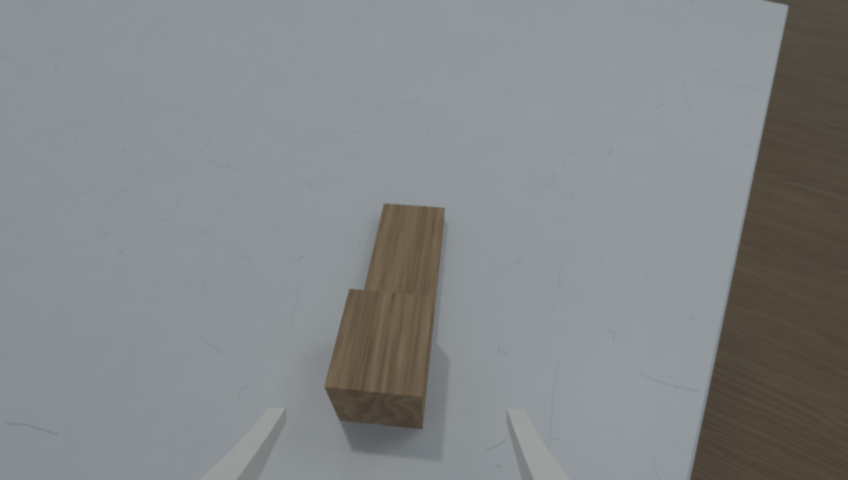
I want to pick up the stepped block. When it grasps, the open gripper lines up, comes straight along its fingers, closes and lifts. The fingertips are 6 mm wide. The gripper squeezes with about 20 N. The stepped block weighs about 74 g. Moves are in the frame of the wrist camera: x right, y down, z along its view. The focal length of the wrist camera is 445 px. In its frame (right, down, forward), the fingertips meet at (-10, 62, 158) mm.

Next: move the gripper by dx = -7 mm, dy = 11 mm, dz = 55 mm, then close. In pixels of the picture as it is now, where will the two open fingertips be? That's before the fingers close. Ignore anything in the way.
(307, 392) and (470, 392)

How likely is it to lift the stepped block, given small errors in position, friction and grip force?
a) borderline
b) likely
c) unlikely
b
